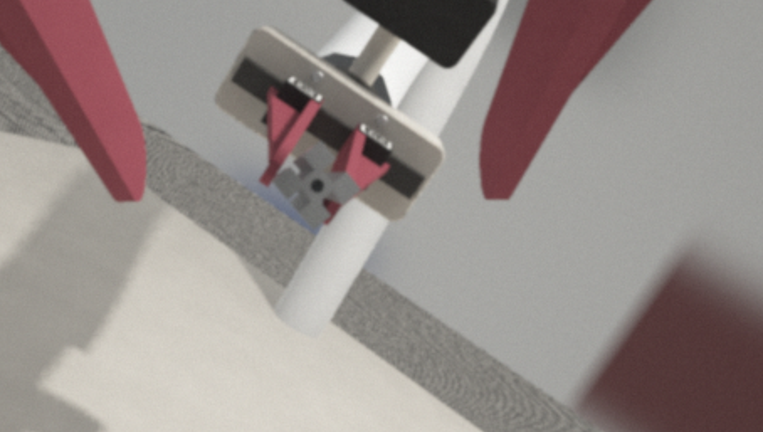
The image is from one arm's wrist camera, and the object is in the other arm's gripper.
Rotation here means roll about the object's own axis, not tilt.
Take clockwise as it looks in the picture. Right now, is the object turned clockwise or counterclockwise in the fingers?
Clockwise
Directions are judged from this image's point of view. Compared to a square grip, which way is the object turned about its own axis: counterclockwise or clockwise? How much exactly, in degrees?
Clockwise, 17°
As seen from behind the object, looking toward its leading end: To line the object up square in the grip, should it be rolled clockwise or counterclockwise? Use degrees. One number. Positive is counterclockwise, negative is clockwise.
-17
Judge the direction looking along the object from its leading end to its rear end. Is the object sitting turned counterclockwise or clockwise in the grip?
Clockwise
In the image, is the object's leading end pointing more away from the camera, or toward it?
Toward
